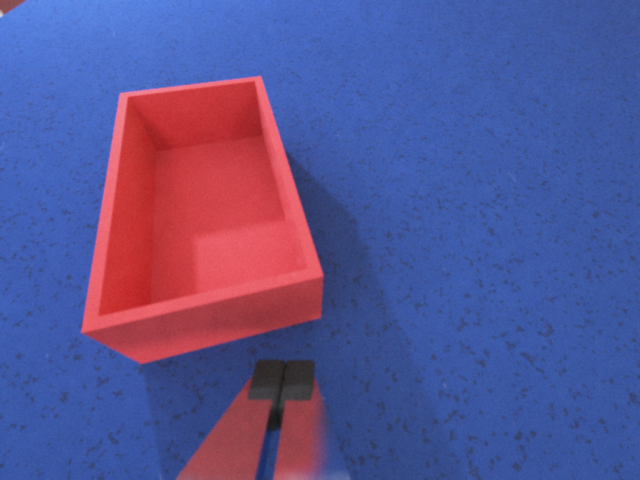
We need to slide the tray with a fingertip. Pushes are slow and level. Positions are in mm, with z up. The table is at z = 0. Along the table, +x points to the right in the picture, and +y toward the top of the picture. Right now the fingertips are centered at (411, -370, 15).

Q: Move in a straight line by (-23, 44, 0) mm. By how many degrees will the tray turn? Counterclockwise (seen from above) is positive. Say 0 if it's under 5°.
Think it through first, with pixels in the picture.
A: The push goes from (285, 369) to (237, 259).
In the picture, it goes mostly up.
The center of mass is at (214, 202).
The push's line passes through the center of mass.
Pushing up, through the center of mass, slides it with almost no turn.
Answer: 0
